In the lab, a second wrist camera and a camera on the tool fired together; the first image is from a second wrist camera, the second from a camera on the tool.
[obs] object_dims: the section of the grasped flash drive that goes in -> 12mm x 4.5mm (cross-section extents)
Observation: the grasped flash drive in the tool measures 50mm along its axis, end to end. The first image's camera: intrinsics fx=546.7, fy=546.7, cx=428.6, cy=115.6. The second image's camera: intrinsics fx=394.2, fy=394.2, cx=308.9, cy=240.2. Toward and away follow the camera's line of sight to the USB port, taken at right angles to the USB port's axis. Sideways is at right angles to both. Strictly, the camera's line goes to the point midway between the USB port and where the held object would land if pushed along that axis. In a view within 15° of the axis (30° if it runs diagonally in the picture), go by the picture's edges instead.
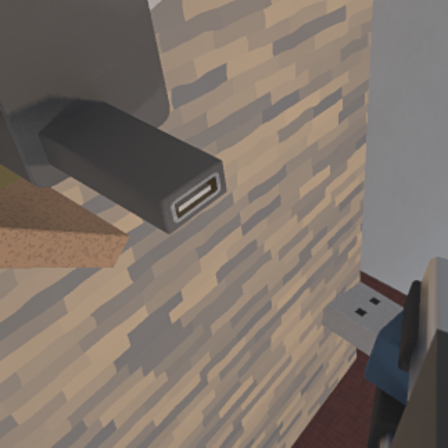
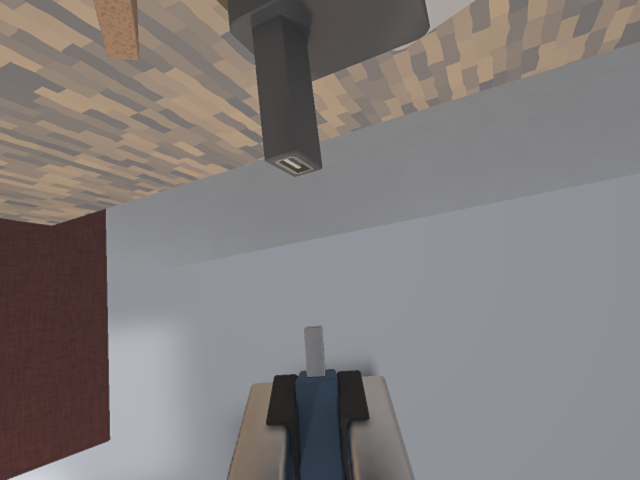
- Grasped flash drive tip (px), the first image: [340, 301]
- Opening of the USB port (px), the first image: [196, 196]
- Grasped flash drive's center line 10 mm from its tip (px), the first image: [382, 327]
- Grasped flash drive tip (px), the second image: [313, 326]
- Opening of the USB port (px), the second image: [295, 165]
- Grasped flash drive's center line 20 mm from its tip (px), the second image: [319, 406]
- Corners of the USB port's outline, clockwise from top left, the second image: [277, 161], [292, 157], [311, 169], [297, 172]
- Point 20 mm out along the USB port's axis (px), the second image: [302, 228]
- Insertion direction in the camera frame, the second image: [-0.11, -0.98, 0.18]
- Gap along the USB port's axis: 48.4 mm
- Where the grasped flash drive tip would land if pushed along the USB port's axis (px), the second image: [294, 154]
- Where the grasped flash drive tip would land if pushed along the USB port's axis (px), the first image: [166, 203]

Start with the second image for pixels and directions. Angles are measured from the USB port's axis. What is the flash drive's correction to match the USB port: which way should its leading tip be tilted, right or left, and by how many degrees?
Left, 3 degrees

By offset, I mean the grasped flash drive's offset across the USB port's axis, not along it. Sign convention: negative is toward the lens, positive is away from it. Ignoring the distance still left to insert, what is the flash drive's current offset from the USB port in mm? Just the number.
-8.8

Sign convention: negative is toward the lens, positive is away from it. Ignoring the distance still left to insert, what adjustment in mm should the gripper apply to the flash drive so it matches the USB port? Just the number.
8.8

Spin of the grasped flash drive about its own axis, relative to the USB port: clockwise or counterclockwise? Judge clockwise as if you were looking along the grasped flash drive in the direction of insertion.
Clockwise
